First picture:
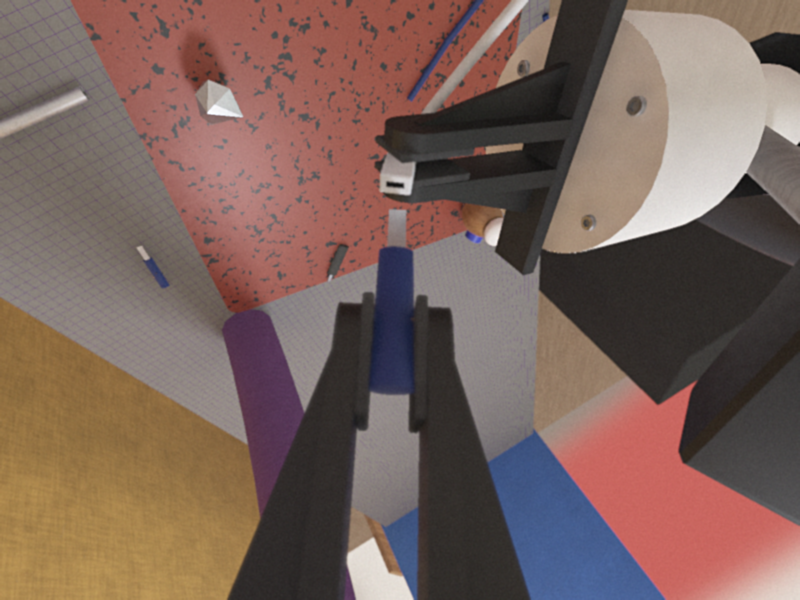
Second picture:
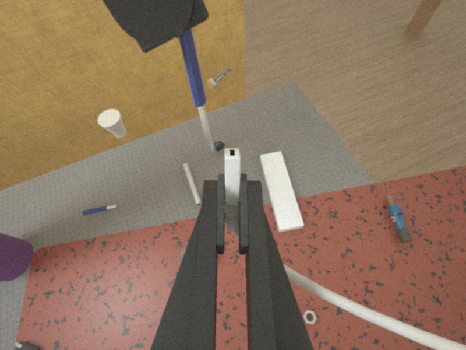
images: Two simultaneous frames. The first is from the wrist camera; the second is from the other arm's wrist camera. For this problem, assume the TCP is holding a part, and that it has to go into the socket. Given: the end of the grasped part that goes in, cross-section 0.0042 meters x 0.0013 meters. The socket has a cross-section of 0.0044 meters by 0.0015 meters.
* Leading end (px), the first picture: [397, 211]
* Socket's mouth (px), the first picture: [395, 184]
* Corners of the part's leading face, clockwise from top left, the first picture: [389, 209], [406, 210], [405, 214], [389, 213]
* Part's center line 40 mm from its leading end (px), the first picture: [393, 342]
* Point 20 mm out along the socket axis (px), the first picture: [385, 226]
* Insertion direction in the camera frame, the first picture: [0.10, -0.63, 0.77]
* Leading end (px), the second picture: [210, 150]
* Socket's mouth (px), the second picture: [232, 152]
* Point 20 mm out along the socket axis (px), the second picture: [232, 83]
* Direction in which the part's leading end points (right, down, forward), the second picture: [0.15, 0.81, 0.57]
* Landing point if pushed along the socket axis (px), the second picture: [211, 154]
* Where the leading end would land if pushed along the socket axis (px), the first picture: [398, 209]
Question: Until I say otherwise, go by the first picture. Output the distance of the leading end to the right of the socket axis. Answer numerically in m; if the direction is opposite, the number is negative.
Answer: +0.002
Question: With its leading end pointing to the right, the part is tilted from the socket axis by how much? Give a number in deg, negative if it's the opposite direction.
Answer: -6
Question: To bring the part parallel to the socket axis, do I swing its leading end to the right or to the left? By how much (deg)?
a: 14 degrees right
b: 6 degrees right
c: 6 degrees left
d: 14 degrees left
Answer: b
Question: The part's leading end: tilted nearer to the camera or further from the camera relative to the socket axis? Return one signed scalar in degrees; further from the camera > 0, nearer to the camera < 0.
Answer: -8
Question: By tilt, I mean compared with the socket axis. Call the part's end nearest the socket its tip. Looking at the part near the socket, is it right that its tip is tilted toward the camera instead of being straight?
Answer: Yes
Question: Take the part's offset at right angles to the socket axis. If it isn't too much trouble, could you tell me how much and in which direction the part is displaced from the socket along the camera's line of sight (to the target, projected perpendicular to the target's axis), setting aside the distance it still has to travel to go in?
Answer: 6 mm away from the camera
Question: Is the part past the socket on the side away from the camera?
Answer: Yes
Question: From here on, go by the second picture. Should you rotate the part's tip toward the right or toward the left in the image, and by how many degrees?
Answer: Toward the left, 9°
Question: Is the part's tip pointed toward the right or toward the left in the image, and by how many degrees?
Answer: Toward the right, 9°
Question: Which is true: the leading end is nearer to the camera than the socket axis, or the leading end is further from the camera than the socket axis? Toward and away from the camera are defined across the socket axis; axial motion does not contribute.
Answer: Nearer
